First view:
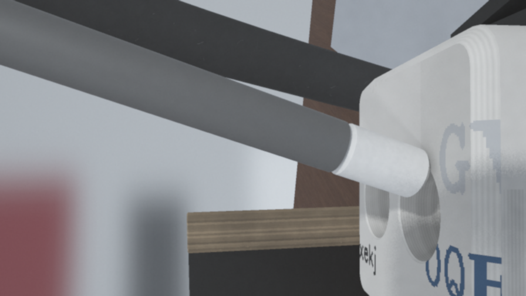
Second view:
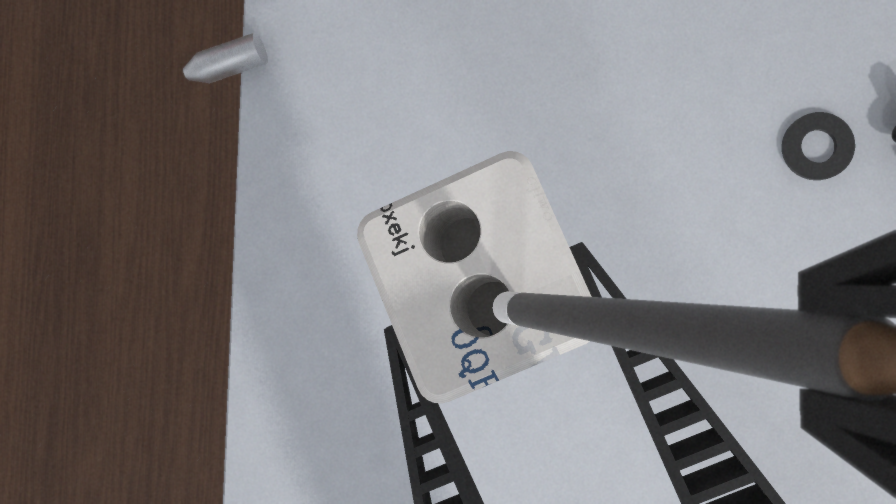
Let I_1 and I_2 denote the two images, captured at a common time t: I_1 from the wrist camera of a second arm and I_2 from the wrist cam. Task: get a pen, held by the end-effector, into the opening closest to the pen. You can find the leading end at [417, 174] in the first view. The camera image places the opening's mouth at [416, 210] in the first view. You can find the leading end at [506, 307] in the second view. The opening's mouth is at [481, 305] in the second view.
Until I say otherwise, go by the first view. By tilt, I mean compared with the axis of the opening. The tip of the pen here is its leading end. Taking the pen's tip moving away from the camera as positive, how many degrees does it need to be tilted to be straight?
-13°
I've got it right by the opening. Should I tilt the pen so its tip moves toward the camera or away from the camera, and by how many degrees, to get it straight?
Tip toward the camera, 13°
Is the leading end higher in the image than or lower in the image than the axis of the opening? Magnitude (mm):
Higher, 5.3 mm
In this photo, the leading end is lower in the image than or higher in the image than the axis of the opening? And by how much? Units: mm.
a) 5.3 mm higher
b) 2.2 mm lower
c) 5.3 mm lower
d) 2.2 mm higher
a
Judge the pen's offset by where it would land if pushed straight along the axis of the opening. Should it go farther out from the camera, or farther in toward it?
Farther out from the camera, 3.3 mm.
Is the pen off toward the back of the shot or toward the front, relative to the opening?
Toward the front
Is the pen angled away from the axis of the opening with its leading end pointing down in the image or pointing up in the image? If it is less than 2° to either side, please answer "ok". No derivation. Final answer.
Down
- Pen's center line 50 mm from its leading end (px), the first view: [62, 51]
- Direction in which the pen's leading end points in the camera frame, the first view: [0.92, 0.30, 0.26]
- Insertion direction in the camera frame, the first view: [1.00, 0.00, 0.08]
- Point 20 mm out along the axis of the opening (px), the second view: [469, 303]
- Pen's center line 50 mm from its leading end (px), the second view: [584, 317]
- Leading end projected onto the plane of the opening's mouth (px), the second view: [507, 307]
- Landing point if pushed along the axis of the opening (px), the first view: [424, 174]
